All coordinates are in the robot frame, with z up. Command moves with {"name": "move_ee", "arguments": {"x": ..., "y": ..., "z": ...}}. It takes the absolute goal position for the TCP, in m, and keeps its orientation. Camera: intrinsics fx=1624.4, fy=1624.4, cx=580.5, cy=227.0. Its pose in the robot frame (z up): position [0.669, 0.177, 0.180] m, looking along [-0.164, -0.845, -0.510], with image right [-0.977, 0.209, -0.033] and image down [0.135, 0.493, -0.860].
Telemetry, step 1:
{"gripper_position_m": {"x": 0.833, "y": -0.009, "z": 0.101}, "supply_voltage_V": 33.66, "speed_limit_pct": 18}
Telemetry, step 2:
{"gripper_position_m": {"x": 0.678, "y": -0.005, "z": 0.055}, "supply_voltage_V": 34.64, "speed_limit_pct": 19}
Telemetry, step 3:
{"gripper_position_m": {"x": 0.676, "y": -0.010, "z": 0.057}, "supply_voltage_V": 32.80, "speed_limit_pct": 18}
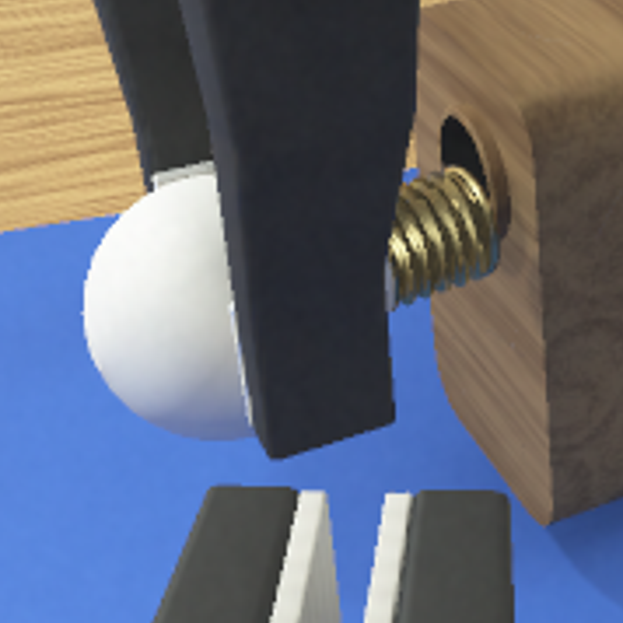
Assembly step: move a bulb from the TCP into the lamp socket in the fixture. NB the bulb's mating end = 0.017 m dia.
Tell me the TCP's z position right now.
0.057
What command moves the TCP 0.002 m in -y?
{"name": "move_ee", "arguments": {"x": 0.676, "y": -0.012, "z": 0.057}}
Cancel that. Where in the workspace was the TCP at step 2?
{"x": 0.678, "y": -0.005, "z": 0.055}
